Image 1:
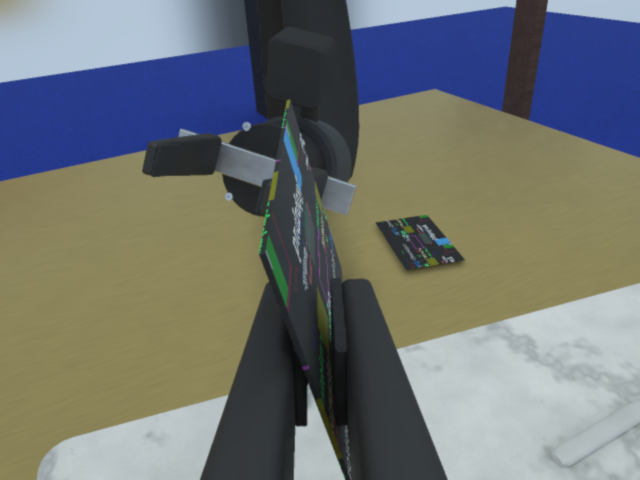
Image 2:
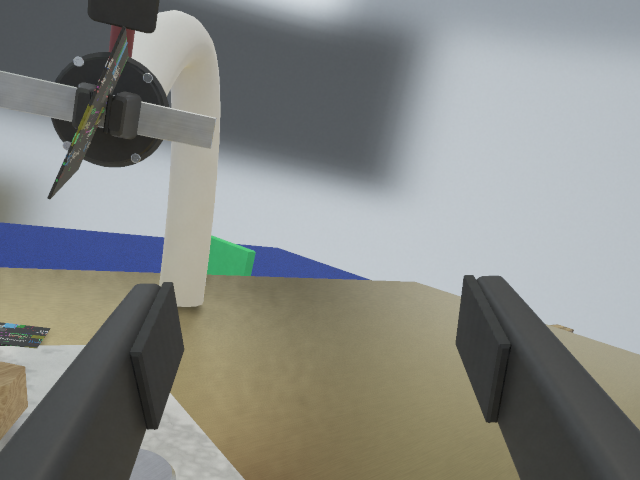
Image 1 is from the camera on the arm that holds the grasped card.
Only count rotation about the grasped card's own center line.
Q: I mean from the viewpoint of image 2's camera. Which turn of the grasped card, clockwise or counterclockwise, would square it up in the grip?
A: counterclockwise
